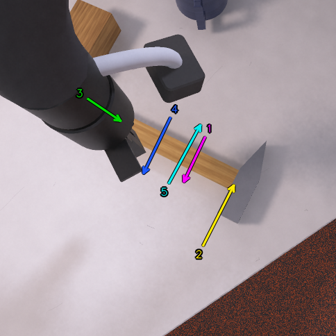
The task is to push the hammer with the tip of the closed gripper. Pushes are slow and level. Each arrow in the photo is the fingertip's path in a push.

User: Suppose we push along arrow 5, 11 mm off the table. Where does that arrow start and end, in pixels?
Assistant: From (168, 183) to (200, 125)

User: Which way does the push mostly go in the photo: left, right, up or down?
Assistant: up

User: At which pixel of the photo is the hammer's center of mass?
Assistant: (235, 183)

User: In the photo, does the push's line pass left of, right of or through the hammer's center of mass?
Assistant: Left of it

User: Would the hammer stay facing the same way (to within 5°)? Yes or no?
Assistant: No
